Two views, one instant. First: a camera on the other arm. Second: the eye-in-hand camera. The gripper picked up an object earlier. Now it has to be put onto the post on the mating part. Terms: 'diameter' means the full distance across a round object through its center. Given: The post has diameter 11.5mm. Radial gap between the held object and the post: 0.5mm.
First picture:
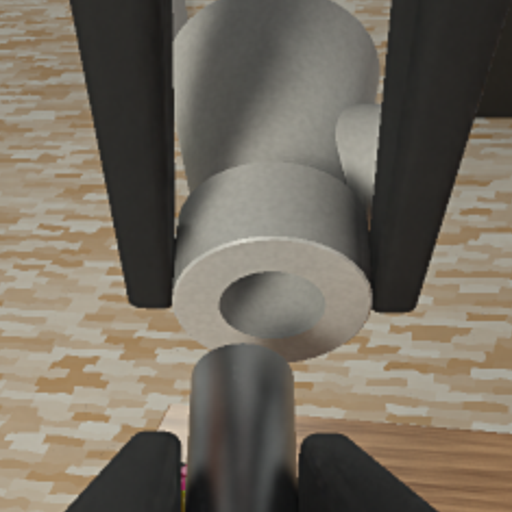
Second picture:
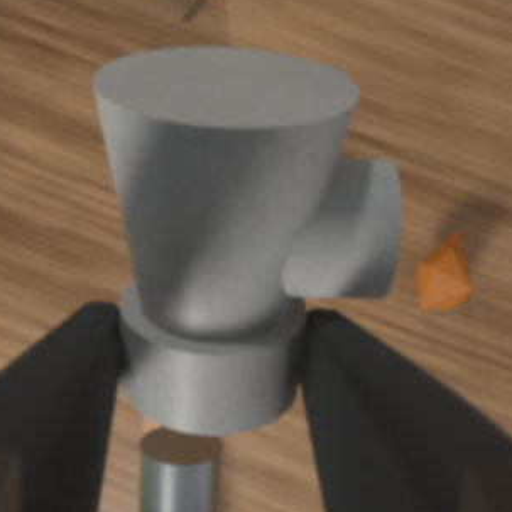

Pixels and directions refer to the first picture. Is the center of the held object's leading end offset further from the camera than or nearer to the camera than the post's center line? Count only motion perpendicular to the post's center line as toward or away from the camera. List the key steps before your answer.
The first picture: leading end at (272, 306), post at (242, 381)
The second picture: leading end at (209, 380), post at (181, 444)
Let g be the gap along the axis, d the offset away from the first picture's camera, and s the offset to the right in the first picture
s ≈ 3.4 mm
In the first picture it looks 8.8 mm out along the axis: 0.7 g - 0.71 d + 0.01 s = 8.8
In the second picture it looks 8.3 mm out along the axis: 0.87 g + 0.49 d - 0.02 s = 8.3
Solving: g = 10.7 mm, d = -1.8 mm
Answer: nearer

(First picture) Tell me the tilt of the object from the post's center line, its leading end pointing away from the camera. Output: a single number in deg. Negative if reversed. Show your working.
Leading end at (272, 306)
30 mm back along its center line: (272, 127)
If it were straight, that would be at (269, 160)
The difference has a component of 34.1 px nearer to the camera
At about 6.48 px/mm, that's 34.1 / 6.48 = 5.3 mm
Its back end leans asin(5.3 / 30) = 10° that way, so its leading end points further from the camera
Answer: 10

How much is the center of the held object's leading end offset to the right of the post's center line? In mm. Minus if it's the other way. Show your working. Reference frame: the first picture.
Leading end at (272, 306), post at (242, 381)
Gap along the axis ≈ 10.6 mm
Pushed straight on, it lands at (273, 369)
Its miss has a component of 30.8 px to the right
Scale that way ≈ 9.0 px/mm
Offset = 30.8 / 9.0 = 3.4 mm
Answer: 3.4
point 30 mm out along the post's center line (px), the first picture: (244, 219)
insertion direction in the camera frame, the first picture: [-0.01, 0.73, -0.68]
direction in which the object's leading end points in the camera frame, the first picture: [-0.01, 0.84, -0.55]
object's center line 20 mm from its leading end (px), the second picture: (216, 243)
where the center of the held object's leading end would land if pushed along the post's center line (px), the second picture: (206, 452)

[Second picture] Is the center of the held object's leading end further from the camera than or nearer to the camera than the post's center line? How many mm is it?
1.9 mm nearer
